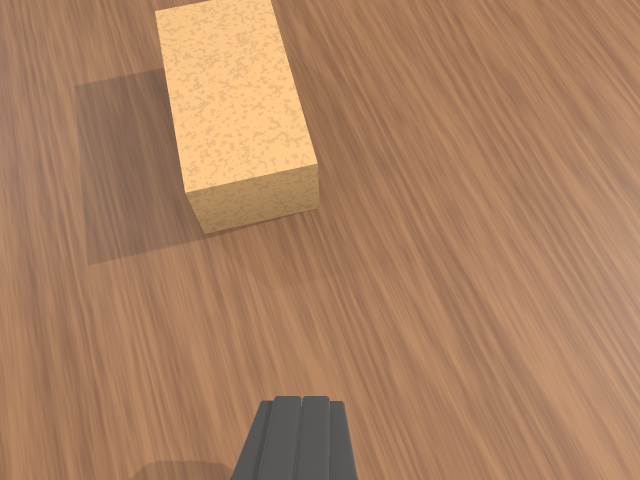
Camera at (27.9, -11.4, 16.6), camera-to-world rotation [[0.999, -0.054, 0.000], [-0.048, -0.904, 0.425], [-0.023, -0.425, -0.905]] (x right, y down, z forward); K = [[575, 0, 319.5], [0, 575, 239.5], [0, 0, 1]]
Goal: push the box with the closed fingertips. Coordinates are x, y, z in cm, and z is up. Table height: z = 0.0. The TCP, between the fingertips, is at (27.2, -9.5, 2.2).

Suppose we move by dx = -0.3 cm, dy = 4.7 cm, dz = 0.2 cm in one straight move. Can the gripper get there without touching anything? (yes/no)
yes

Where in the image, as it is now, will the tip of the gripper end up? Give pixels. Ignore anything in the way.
(286, 244)

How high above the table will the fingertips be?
2.3 cm

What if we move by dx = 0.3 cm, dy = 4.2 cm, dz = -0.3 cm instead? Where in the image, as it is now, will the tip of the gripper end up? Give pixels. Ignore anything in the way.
(306, 269)

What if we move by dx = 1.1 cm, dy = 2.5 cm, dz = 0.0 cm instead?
(341, 320)

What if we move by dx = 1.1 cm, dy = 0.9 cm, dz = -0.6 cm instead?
(345, 389)

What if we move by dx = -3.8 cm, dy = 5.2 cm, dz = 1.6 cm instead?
(145, 213)
